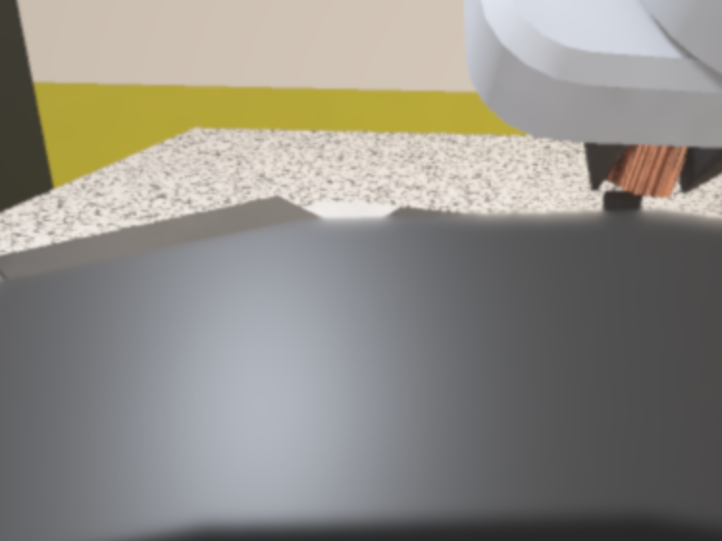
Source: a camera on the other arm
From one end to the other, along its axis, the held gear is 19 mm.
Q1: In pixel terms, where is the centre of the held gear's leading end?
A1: [631, 180]
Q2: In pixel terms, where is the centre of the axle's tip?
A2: [623, 194]
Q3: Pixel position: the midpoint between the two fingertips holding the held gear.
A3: [636, 168]
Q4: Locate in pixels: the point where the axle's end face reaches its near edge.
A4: [622, 199]
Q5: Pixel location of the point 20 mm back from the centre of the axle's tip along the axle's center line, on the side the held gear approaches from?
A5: [628, 133]
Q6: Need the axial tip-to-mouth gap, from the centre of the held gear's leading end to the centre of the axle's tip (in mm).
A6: 4.8
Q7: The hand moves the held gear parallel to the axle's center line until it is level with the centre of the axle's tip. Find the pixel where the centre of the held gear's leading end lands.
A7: [629, 195]
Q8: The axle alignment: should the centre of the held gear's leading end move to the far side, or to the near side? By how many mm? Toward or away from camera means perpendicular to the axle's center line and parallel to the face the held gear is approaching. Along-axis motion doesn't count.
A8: Hard to tell from this view: somewhere between 5.0 mm to the near side and 6.0 mm to the far side. A closer look or another angle would help.
